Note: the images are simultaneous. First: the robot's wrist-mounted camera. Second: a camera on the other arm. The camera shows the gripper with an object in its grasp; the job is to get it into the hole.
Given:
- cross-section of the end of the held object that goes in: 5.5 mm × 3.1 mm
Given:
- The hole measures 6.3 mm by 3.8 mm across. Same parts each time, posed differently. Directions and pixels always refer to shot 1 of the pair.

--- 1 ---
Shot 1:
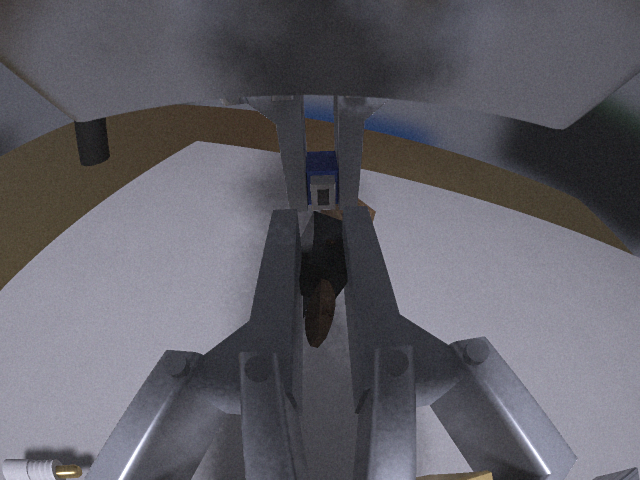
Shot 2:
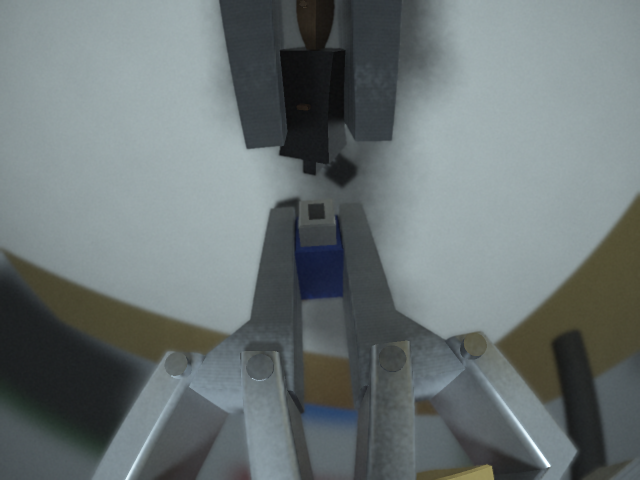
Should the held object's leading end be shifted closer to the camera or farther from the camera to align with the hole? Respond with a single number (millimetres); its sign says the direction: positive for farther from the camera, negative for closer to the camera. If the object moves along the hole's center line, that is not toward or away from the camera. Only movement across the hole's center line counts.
-3

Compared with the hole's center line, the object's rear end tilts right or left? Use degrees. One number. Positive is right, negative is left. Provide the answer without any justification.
-4

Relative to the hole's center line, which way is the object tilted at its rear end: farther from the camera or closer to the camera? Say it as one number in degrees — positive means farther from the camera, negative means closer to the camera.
0

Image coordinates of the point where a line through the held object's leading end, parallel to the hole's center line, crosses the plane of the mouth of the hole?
[323, 205]

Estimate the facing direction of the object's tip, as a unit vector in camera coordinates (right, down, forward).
[0.04, -0.65, 0.76]

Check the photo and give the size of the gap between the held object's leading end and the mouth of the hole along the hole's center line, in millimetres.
9

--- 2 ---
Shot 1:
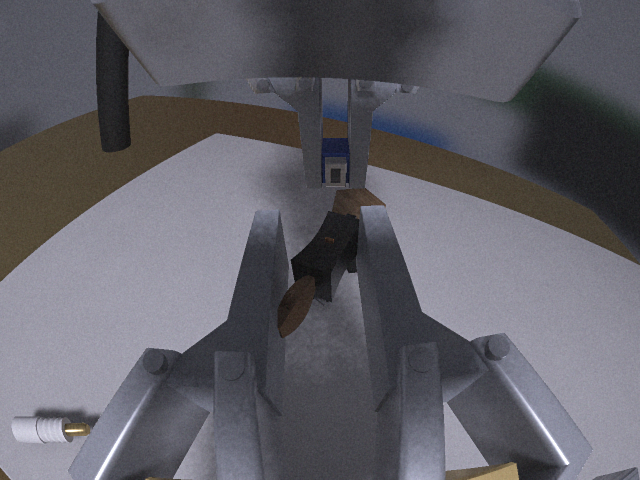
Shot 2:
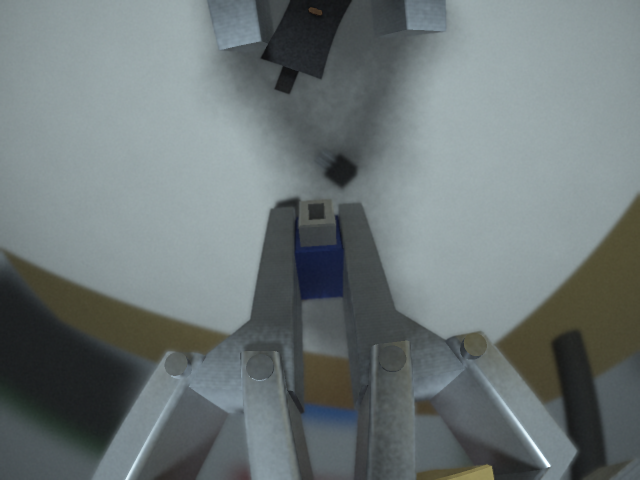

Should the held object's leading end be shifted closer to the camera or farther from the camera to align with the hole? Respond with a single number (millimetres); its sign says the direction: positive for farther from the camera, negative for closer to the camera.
-2

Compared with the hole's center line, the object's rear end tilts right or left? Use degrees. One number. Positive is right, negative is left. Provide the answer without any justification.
-25

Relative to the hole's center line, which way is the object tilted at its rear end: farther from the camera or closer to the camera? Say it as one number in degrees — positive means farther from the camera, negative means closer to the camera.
3

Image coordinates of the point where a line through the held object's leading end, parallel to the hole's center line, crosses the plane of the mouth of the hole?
[348, 179]

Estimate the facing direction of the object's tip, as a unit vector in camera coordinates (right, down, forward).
[0.46, -0.63, 0.63]

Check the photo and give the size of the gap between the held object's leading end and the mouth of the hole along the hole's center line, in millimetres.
28
